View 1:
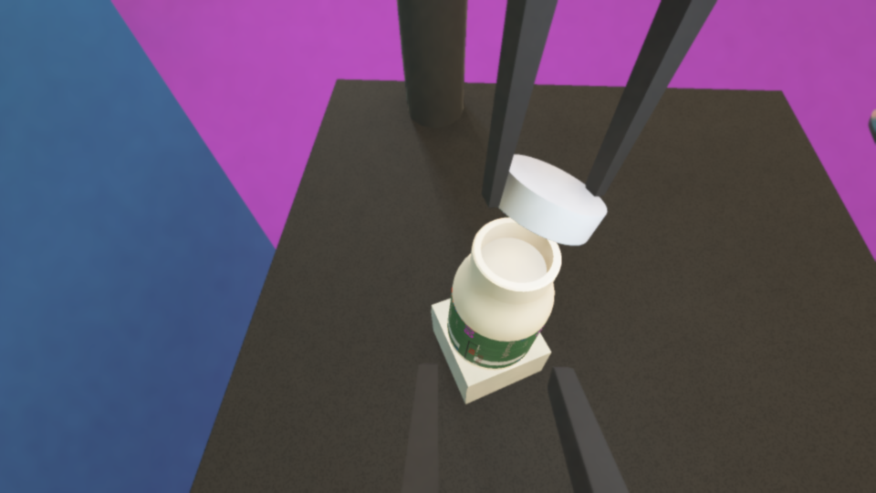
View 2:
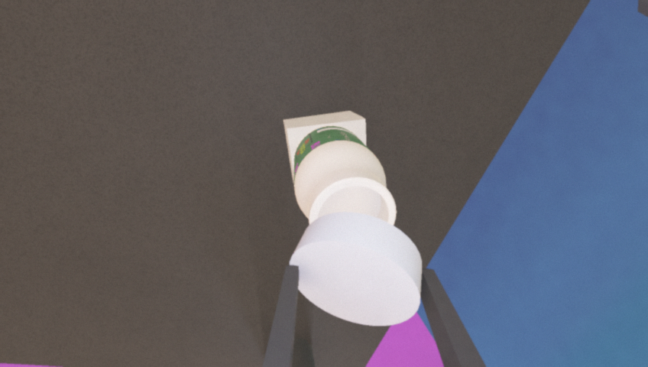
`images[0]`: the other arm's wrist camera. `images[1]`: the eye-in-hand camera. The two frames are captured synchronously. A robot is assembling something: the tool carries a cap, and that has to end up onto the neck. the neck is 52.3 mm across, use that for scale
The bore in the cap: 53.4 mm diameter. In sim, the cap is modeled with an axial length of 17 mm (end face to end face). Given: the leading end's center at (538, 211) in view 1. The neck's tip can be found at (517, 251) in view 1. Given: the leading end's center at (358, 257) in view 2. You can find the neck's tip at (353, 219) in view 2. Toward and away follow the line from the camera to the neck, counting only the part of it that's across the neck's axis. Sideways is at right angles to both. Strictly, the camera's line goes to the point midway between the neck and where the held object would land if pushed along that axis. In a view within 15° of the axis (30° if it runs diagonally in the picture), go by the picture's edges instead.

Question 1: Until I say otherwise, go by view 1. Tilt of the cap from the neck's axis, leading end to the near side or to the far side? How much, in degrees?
near side, 26 deg
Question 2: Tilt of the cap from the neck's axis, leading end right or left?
left
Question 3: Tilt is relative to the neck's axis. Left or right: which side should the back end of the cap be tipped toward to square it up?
Left
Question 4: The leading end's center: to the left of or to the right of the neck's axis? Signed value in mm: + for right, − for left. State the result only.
4
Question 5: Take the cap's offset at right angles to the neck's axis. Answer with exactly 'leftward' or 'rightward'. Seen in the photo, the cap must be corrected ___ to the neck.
leftward
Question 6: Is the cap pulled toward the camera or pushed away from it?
pushed
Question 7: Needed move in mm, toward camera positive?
3 mm
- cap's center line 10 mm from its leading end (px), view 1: (548, 195)
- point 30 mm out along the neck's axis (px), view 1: (528, 219)
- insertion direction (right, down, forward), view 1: [-0.05, 0.57, 0.82]
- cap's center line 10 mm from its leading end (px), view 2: (353, 274)
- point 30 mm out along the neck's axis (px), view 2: (366, 250)
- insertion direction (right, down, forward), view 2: [-0.11, -0.41, 0.91]
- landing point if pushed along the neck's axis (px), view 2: (345, 219)
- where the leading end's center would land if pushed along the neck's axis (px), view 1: (524, 249)
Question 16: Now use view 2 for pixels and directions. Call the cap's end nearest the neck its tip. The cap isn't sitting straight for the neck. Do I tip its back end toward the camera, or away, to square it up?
Toward
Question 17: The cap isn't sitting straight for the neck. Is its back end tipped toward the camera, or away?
Away
